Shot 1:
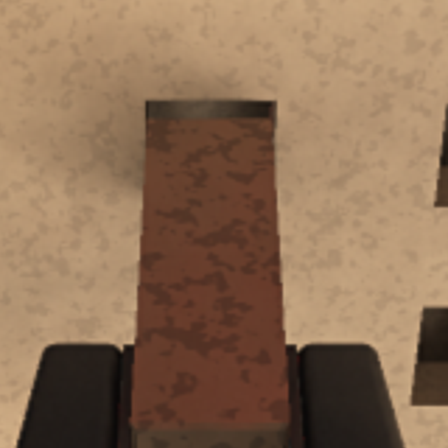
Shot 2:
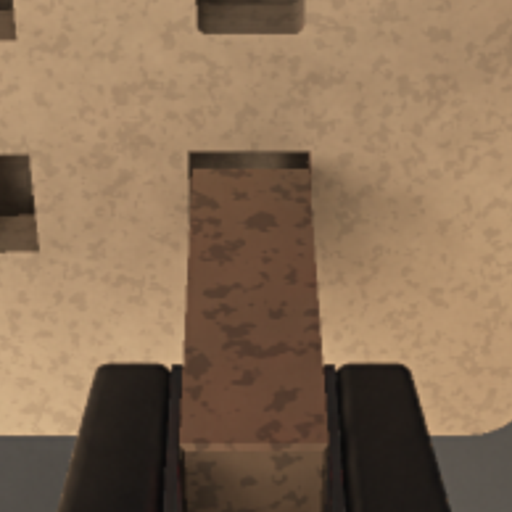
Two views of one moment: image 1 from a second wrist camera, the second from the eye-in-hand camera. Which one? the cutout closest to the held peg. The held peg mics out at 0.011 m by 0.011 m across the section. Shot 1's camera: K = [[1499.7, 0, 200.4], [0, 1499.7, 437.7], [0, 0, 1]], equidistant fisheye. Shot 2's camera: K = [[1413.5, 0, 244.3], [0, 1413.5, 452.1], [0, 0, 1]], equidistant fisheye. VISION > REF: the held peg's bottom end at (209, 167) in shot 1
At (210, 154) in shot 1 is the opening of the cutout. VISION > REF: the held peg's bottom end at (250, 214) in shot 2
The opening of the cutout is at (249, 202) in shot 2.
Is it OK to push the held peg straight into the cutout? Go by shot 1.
Yes. It's lined up and straight, so guide it straight in.
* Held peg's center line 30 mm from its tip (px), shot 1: (209, 396)
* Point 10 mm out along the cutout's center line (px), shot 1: (210, 219)
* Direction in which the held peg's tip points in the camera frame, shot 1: [0.00, -0.71, 0.70]
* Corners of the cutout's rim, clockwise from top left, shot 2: (189, 152), (310, 152), (307, 250), (192, 250)
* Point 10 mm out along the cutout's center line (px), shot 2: (250, 261)
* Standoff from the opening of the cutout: 2.1 mm
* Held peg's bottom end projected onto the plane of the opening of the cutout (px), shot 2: (250, 202)
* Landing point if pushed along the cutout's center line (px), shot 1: (209, 154)
